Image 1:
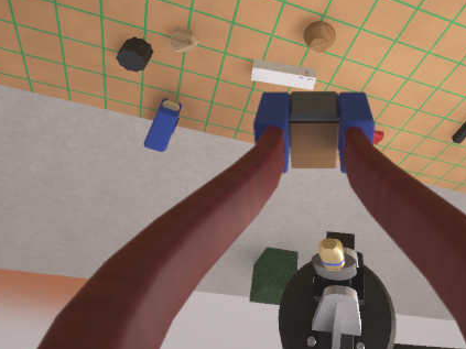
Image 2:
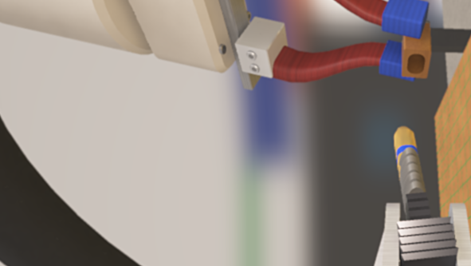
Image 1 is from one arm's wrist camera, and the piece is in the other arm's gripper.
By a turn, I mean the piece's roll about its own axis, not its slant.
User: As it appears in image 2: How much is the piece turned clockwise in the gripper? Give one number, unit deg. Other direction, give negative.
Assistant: 0
